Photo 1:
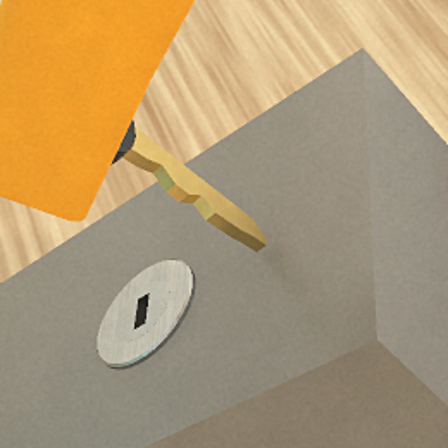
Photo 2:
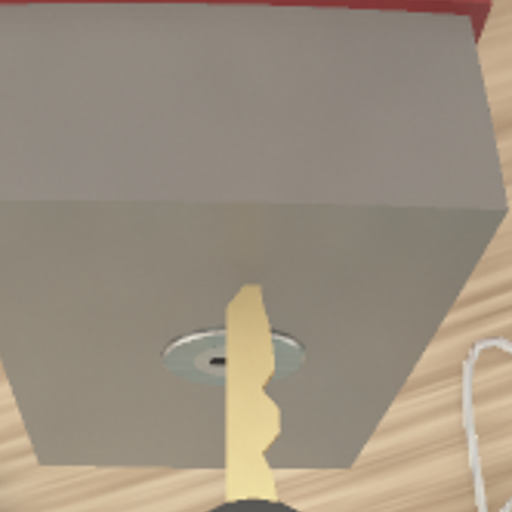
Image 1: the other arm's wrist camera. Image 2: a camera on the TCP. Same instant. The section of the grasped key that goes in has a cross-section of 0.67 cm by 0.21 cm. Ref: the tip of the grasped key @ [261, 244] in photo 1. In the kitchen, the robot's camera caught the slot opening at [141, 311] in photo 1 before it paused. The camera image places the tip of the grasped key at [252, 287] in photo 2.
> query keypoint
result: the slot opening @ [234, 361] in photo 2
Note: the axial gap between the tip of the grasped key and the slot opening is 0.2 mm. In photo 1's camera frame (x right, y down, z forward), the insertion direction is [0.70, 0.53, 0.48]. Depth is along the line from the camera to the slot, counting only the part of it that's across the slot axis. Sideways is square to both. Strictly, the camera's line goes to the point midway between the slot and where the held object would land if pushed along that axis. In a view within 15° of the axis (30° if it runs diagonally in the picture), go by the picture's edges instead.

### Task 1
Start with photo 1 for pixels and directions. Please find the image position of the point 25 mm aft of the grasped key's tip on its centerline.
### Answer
[144, 155]
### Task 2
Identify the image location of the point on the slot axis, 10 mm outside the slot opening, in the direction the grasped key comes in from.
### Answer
[102, 278]
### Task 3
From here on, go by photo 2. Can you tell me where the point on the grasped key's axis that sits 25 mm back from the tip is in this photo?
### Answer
[253, 474]
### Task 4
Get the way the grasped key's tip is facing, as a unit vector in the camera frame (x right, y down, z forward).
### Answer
[0.04, -0.94, 0.33]
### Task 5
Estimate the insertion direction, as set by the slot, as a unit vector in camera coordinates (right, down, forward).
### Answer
[0.04, -0.91, 0.42]
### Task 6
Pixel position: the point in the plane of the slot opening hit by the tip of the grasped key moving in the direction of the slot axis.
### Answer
[252, 286]
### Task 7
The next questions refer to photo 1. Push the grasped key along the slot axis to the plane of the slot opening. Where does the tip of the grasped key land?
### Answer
[262, 245]
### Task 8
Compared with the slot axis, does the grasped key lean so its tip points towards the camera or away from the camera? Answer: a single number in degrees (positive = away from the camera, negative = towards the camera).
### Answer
-3
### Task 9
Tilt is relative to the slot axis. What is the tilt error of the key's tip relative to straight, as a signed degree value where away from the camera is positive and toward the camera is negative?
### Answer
-3°
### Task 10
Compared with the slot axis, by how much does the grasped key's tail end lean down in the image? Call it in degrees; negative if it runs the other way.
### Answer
+4
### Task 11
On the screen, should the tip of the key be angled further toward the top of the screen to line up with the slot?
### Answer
No
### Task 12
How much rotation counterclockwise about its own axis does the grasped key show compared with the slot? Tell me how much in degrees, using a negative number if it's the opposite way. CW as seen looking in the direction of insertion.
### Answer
+7
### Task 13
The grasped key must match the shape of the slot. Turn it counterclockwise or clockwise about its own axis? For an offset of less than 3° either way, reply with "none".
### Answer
clockwise
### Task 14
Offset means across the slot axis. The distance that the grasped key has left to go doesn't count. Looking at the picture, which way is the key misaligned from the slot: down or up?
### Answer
Up
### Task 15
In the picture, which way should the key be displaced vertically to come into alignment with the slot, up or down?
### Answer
Down
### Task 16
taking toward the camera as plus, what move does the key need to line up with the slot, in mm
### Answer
-15 mm
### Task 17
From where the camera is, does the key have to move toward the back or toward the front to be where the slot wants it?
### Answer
back
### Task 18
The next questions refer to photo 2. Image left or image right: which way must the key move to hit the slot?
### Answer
Image left
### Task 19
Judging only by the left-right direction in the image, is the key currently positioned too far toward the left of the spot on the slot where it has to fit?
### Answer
No
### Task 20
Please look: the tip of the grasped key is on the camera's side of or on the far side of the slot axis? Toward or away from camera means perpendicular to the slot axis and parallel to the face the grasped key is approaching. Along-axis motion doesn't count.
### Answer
camera's side
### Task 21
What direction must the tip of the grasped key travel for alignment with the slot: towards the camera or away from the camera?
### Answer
away
